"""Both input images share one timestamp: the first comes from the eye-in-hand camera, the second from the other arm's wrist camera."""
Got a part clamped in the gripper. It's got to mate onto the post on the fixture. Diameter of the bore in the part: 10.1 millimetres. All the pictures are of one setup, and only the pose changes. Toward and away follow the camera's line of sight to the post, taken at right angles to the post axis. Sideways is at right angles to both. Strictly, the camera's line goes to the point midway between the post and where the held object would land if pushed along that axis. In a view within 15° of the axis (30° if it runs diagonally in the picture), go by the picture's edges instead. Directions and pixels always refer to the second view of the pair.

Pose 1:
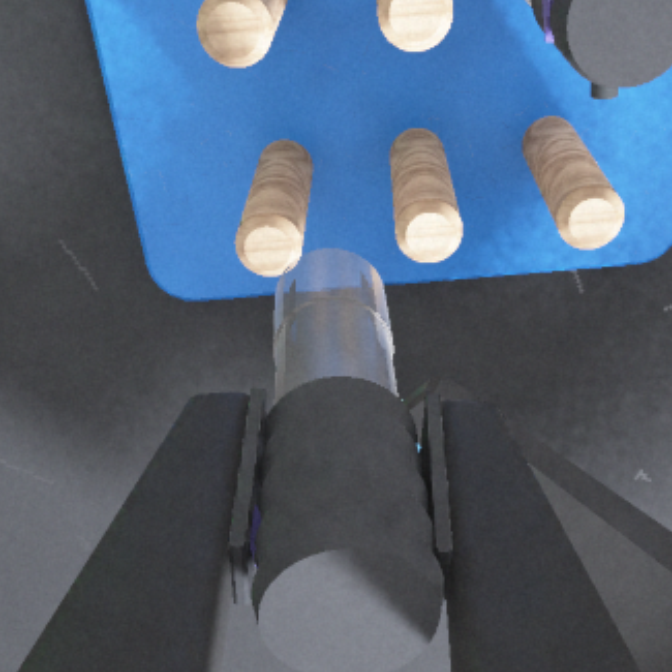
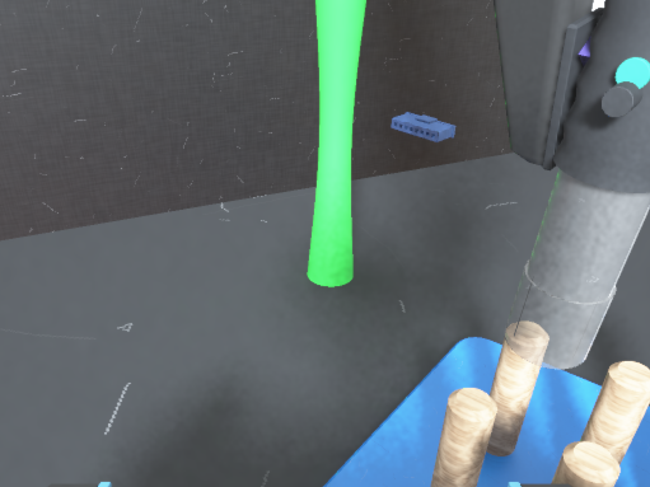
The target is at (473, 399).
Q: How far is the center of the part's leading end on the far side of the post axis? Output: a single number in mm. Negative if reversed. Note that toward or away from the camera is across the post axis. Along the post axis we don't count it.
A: -2.0
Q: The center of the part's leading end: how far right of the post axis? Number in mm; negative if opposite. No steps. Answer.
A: 9.1
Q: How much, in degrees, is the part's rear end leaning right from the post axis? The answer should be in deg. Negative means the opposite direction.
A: 3
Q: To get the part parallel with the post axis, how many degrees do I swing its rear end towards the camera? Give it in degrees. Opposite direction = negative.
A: -2

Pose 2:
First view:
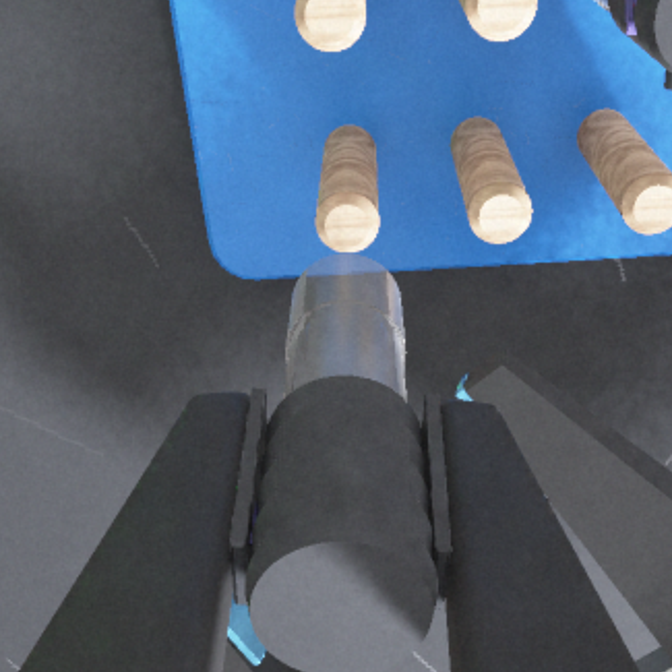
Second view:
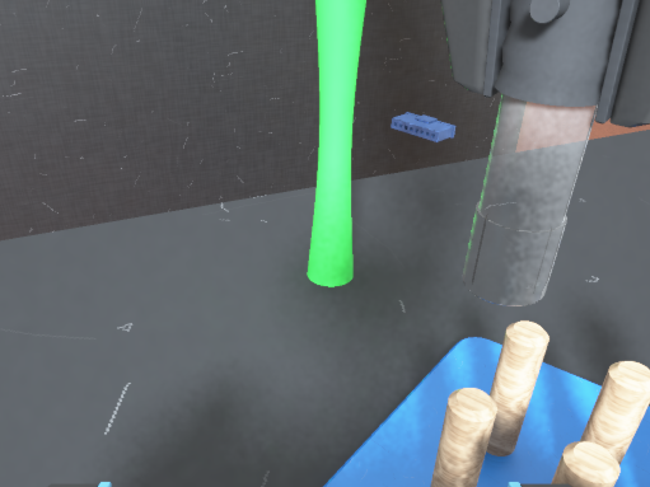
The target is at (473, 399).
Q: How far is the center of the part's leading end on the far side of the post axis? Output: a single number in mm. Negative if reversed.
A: -0.1
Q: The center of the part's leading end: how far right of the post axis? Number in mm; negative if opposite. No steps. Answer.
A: 0.3
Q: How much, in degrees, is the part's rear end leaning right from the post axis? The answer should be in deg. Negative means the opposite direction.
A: 0
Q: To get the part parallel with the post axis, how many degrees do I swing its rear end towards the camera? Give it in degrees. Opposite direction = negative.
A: 0

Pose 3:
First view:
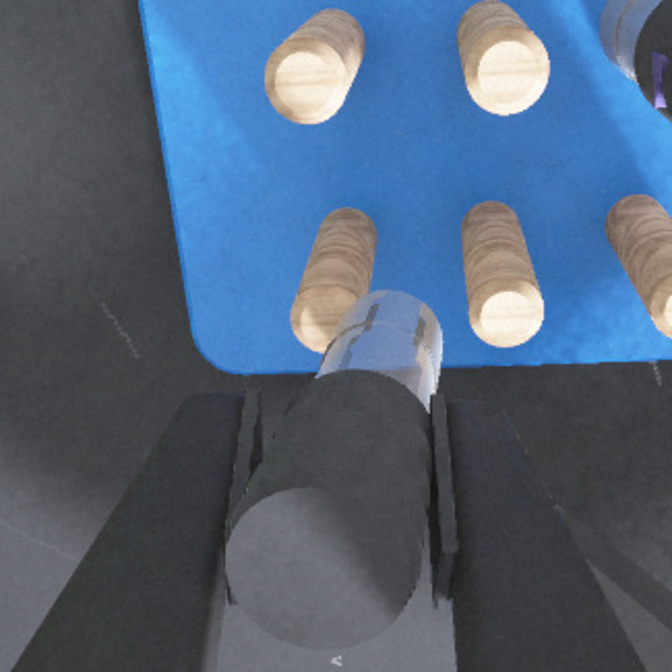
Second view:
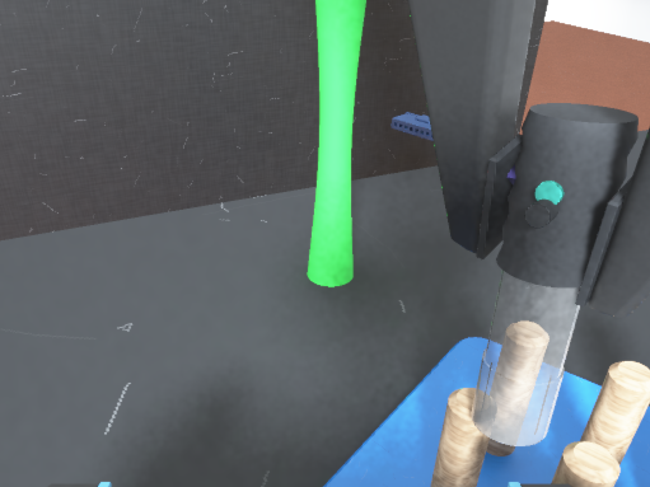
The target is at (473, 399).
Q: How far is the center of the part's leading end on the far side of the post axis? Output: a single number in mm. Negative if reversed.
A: -4.2
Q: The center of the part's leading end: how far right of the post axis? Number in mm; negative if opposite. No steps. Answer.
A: 7.0
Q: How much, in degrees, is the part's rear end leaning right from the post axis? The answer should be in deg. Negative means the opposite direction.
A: -2
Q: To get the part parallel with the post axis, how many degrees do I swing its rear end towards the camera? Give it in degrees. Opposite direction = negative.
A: 6

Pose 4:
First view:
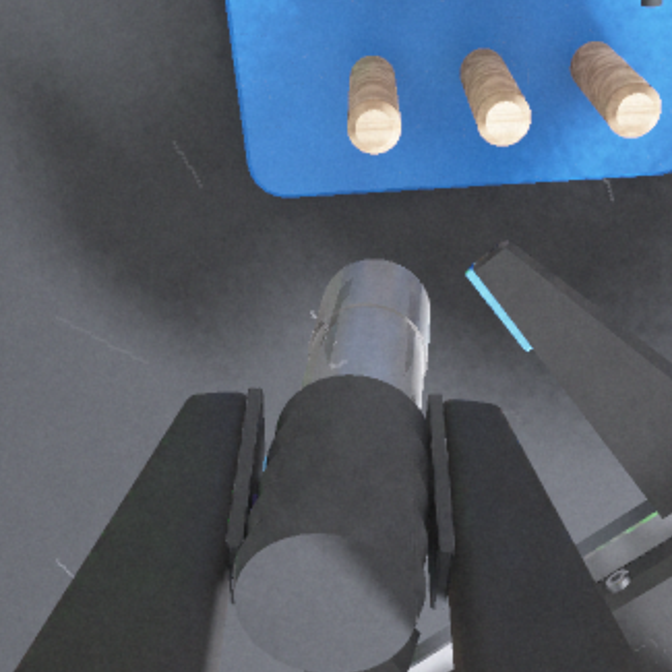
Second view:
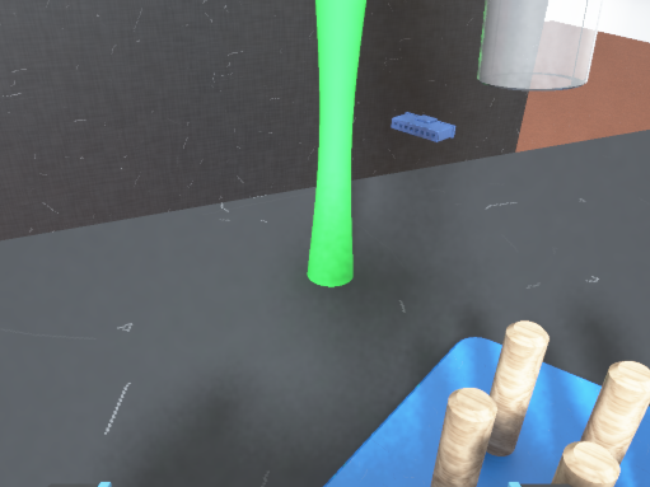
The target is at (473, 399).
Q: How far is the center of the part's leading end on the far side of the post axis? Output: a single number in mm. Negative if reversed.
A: -5.2
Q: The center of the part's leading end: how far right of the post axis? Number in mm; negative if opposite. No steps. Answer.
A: -2.3
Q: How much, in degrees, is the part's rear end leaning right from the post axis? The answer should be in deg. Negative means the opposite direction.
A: -4
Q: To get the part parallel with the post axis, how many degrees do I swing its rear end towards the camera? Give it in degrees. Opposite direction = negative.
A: 3

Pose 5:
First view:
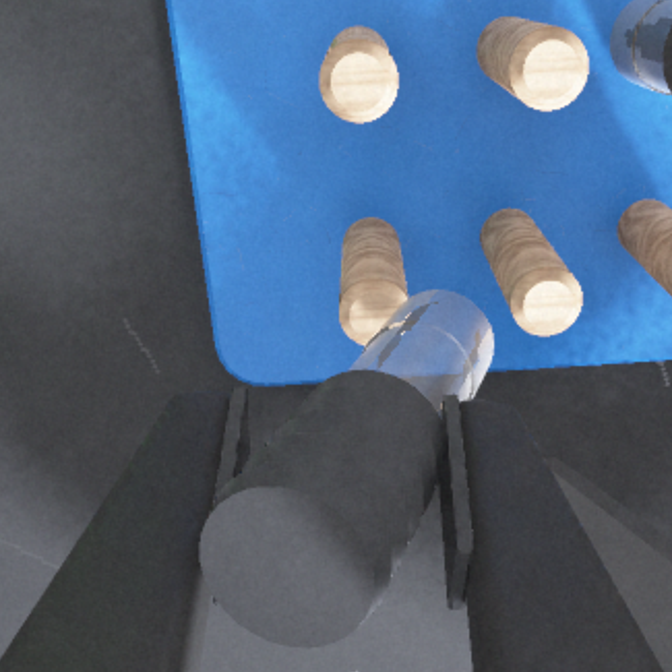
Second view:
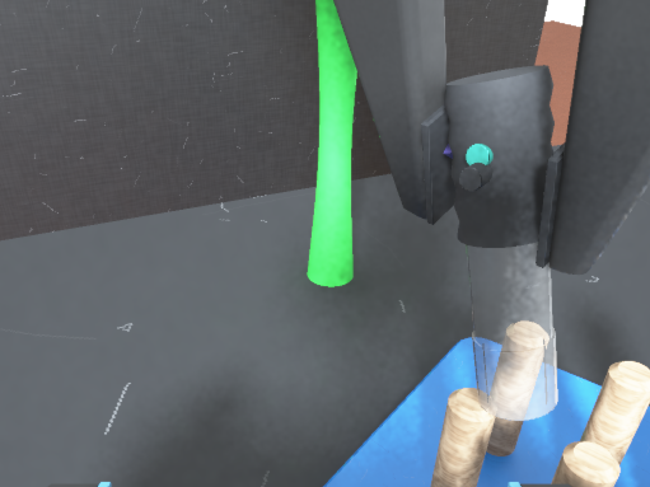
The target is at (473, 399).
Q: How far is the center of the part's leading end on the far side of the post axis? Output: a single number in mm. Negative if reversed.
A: -3.7
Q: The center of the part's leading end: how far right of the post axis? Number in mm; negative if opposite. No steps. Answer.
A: 7.3
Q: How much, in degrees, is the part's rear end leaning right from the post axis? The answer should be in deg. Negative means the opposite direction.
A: -16
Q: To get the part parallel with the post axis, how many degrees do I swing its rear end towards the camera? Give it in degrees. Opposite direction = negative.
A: 6
